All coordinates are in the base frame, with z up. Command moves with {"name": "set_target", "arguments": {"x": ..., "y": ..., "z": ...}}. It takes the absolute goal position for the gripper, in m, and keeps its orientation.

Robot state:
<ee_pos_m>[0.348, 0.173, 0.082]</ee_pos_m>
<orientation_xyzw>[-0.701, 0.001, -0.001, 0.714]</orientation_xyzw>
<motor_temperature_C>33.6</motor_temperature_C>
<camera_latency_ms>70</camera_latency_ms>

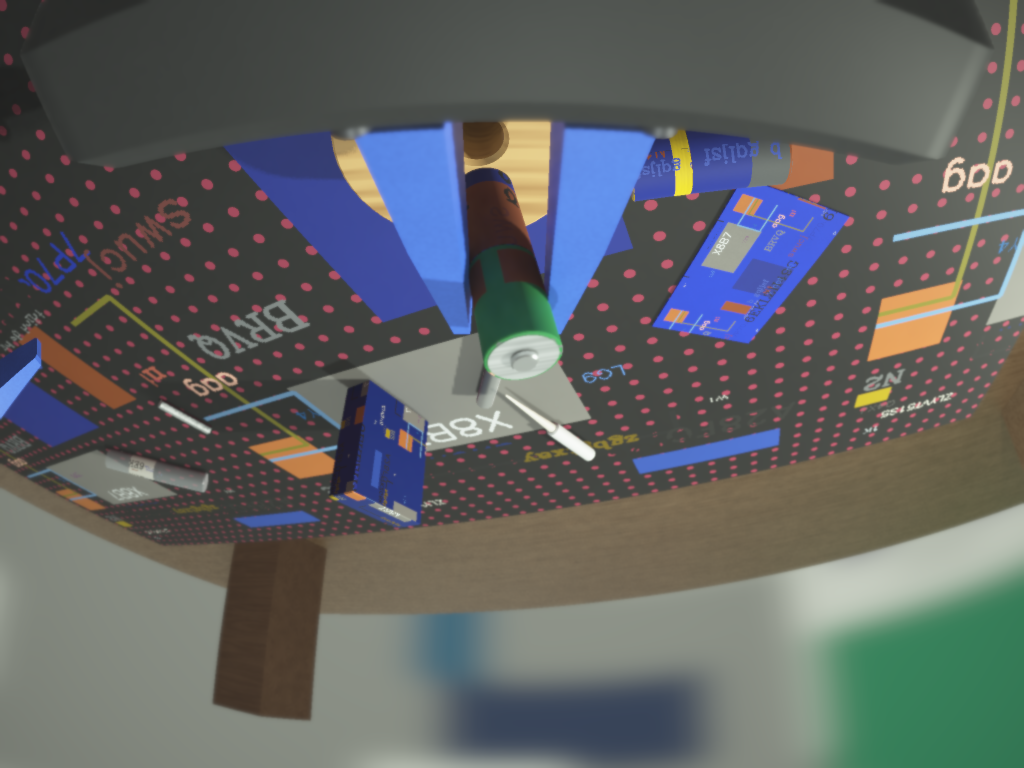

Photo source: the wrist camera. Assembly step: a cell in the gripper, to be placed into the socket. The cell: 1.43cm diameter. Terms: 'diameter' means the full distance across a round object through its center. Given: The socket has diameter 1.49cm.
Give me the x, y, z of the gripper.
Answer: [0.348, 0.173, 0.082]
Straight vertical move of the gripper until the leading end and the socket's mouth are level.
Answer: {"name": "set_target", "arguments": {"x": 0.348, "y": 0.173, "z": 0.062}}
